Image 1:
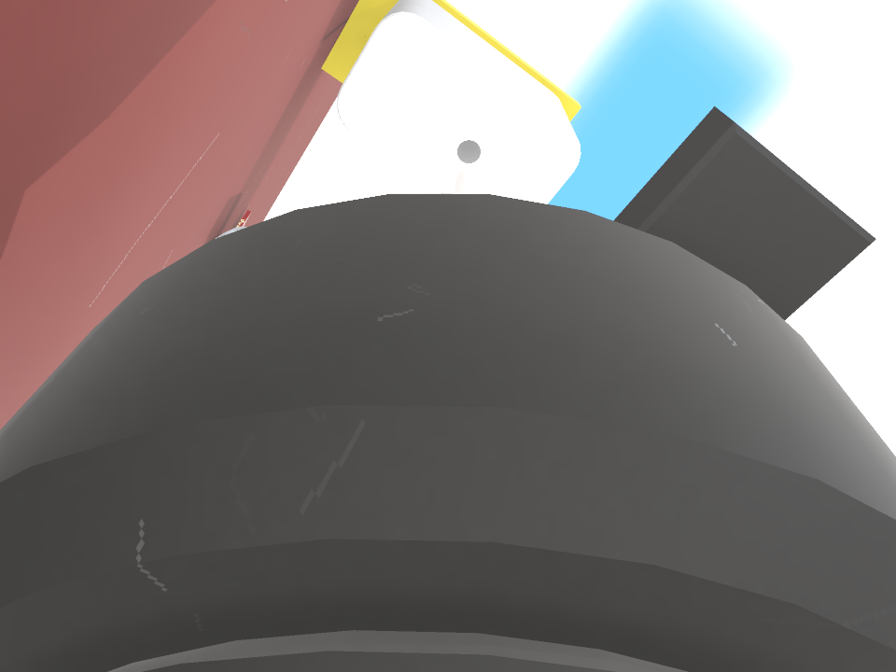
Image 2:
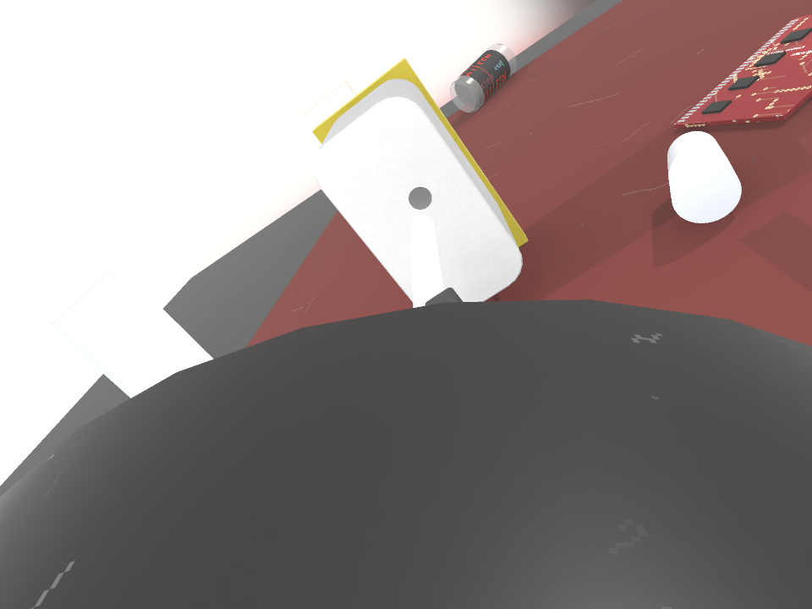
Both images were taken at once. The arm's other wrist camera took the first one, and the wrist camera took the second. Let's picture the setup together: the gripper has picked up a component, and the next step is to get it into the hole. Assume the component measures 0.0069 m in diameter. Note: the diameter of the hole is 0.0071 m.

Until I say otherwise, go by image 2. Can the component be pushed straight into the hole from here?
Yes. It's lined up and straight, so guide it straight in.
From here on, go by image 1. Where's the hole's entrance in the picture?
x=468, y=151
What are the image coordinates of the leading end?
x=468, y=182
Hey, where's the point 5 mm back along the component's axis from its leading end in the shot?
x=468, y=188
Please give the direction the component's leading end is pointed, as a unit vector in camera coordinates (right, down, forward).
[0.04, -0.52, 0.85]
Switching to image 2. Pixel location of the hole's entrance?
x=420, y=198
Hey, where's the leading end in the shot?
x=422, y=227
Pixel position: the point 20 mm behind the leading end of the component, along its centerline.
x=425, y=255
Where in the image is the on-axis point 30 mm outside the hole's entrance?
x=423, y=231
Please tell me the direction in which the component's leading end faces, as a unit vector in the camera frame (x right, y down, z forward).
[-0.01, -0.44, 0.90]
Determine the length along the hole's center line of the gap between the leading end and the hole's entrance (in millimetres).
27
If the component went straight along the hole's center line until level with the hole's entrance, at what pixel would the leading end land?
x=420, y=198
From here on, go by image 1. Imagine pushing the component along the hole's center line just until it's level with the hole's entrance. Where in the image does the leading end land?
x=468, y=152
